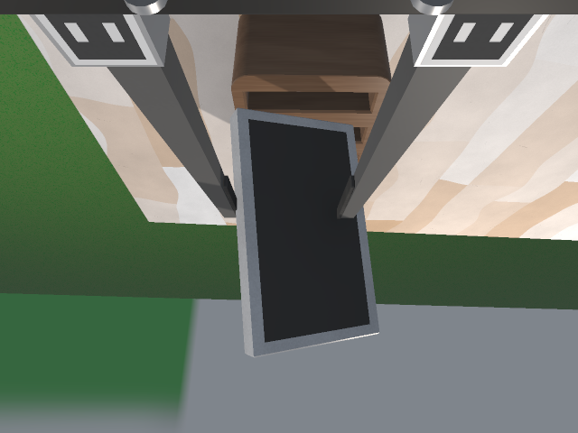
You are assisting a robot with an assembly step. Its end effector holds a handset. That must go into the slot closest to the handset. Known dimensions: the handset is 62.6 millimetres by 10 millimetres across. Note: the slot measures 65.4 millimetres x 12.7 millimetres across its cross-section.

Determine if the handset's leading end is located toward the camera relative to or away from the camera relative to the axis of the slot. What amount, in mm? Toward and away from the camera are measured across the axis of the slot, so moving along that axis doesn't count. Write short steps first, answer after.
Tip at x=294, y=120, slot at x=309, y=102
Gap along the axis ≈ 15.7 mm
Pushed straight in, it lands at x=295, y=96
Its miss has a component of 6.6 px toward the camera
Scale that way ≈ 1.44 px/mm
Offset = 6.6 / 1.44 = 4.6 mm
Final answer: toward, 4.6 mm
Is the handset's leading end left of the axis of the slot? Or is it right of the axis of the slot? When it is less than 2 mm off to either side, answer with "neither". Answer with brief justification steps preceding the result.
Tip at x=294, y=120, slot at x=309, y=102
Gap along the axis ≈ 15.7 mm
Pushed straight in, it lands at x=295, y=96
Its miss has a component of 14.6 px left
Scale that way ≈ 1.96 px/mm
Offset = 14.6 / 1.96 = 7.4 mm
Final answer: left
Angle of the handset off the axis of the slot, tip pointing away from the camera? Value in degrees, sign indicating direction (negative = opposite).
-16
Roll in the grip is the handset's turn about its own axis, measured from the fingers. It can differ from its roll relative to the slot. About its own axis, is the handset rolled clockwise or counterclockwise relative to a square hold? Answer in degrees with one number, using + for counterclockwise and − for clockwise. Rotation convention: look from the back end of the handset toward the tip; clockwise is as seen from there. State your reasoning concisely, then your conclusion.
Across its tip, its midline runs from x=234, y=112 to x=346, y=128
Square in the fingers, that would run from x=231, y=126 to x=357, y=115
So it's rolled about 27° clockwise
Final answer: -27
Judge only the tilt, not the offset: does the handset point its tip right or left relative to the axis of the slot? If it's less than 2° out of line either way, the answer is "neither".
left
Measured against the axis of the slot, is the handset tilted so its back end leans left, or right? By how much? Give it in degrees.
right, 5°
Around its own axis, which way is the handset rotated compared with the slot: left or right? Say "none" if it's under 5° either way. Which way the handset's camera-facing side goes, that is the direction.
right
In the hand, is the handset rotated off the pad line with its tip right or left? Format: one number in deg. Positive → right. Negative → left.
-5
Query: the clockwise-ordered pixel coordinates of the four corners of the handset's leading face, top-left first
x=237, y=107, x=351, y=124, x=341, y=131, x=231, y=116
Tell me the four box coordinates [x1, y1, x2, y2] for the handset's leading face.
[231, 107, 351, 131]
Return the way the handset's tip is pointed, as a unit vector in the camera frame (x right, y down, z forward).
[-0.09, -0.98, 0.17]
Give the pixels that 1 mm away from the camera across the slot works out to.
1.4
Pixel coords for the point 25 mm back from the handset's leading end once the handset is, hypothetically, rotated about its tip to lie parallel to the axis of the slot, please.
x=294, y=163
